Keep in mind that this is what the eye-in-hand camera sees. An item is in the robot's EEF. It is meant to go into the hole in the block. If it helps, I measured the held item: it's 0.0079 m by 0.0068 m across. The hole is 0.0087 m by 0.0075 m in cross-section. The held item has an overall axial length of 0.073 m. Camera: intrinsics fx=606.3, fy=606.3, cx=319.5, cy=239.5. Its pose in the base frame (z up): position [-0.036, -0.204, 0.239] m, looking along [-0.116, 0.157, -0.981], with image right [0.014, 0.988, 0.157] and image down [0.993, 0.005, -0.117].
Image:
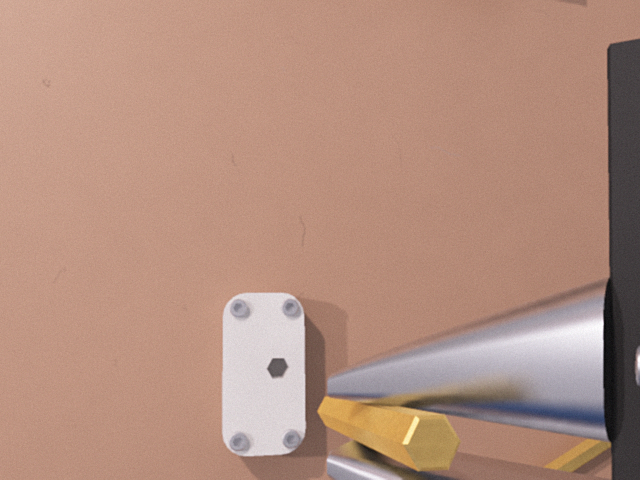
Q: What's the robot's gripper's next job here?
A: Swing the item's tail end 6 deg down in the image, pivoting on its leading end. Move the item 6.5 mm left and 3.4 mm up in the image. Then guide it straight in.
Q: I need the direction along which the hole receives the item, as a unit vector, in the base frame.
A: [0.00, 0.00, -1.00]
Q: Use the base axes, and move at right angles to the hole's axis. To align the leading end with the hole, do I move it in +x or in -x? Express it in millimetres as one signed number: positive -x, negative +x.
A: 3.5
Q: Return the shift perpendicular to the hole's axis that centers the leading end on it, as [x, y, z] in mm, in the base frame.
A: [-3.5, -6.5, 0.0]
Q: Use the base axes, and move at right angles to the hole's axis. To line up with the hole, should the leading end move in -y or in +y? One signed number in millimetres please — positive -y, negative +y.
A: 6.5
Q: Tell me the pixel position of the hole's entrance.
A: (278, 368)
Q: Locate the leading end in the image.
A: (332, 410)
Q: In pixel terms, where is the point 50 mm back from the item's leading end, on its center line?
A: (385, 427)
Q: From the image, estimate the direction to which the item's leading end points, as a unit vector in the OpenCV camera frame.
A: [-0.15, 0.21, 0.96]
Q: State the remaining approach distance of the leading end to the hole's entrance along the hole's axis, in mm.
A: Can't tell exactly when looking along the axis: about 61 to 84 mm. A side view would help.
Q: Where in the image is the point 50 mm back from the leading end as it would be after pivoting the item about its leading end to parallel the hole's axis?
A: (386, 459)
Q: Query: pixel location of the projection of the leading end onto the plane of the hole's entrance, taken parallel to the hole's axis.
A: (295, 377)
